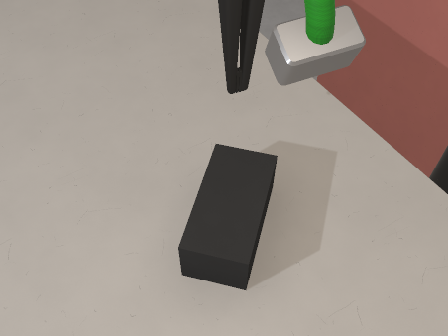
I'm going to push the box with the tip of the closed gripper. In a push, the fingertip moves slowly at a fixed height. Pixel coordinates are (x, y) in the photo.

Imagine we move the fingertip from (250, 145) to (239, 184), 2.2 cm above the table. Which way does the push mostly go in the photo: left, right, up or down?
down

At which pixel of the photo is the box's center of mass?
(230, 214)

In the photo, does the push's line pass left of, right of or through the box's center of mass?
Through it

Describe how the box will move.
It slides along with almost no turn.
